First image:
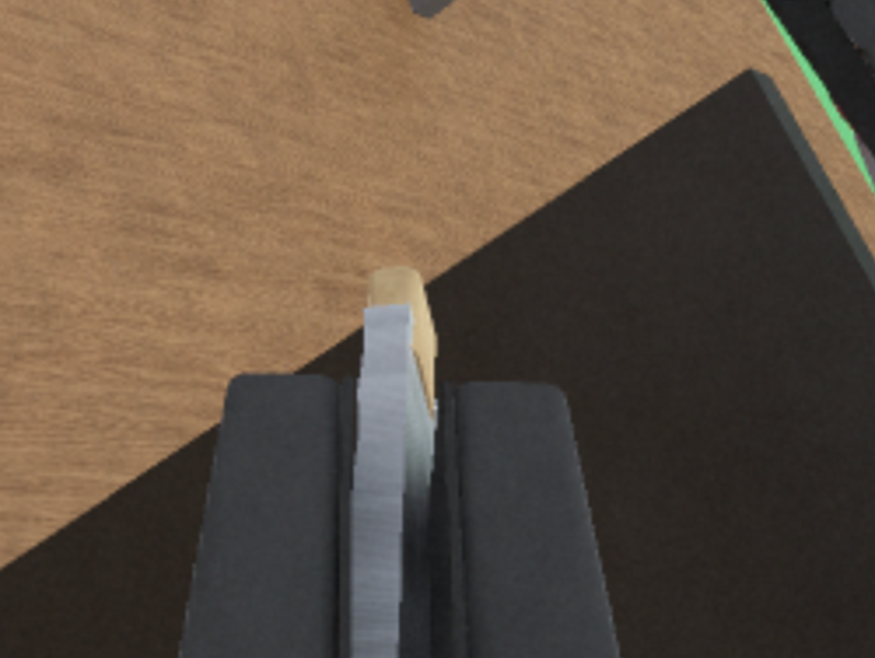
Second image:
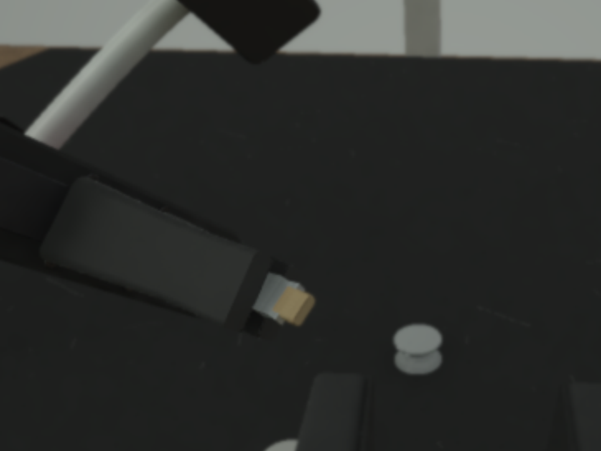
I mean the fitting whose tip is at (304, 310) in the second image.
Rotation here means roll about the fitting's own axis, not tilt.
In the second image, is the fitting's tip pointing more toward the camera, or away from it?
Toward
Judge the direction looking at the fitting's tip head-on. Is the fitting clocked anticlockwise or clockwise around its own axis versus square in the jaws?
Clockwise
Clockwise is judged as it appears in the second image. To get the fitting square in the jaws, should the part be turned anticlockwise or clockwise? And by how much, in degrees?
14° anticlockwise
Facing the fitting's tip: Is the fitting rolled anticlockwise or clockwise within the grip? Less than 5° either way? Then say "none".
Clockwise
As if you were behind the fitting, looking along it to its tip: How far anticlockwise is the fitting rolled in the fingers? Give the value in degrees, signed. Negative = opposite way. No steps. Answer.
14
